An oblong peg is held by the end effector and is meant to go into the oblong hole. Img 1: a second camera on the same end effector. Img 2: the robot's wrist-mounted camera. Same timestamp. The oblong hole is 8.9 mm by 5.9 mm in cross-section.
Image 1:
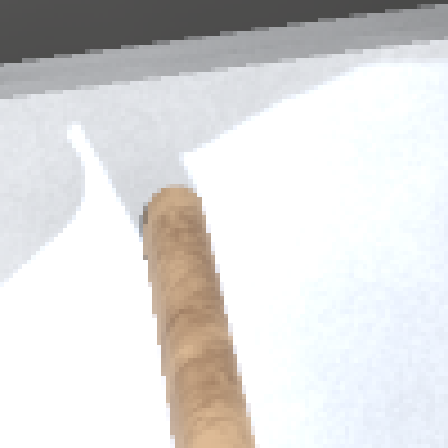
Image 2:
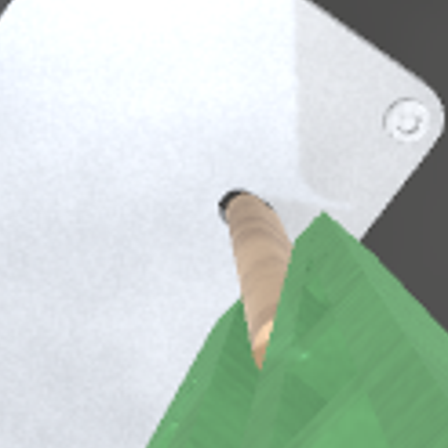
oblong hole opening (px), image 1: [171, 231]
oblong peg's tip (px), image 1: [172, 225]
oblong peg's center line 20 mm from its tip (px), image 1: [191, 326]
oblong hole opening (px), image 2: [247, 214]
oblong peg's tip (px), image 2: [253, 220]
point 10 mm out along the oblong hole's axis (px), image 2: [252, 239]
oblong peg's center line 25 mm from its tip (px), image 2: [263, 249]
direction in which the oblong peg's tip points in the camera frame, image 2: [-0.08, -0.04, 1.00]
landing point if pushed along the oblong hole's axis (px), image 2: [253, 217]
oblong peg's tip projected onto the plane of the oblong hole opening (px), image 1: [170, 222]

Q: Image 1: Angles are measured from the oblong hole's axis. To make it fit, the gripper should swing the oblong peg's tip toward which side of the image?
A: Left

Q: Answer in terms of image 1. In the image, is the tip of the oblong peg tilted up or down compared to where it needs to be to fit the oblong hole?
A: up

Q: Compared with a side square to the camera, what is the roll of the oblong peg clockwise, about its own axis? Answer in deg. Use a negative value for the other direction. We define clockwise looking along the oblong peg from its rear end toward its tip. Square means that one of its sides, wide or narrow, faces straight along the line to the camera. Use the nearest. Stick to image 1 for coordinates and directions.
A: 15

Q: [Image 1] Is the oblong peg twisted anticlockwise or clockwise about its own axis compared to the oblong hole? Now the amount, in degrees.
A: clockwise, 6°

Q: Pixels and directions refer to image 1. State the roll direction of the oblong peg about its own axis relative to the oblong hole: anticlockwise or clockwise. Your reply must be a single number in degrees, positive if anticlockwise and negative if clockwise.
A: -6

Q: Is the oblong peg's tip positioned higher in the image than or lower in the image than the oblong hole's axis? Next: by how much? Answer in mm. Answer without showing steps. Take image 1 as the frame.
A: higher, 1.0 mm

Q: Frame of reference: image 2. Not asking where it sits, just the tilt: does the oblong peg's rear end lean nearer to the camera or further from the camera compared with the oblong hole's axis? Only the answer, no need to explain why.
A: nearer

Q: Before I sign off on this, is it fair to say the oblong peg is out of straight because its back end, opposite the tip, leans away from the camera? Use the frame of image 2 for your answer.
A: No
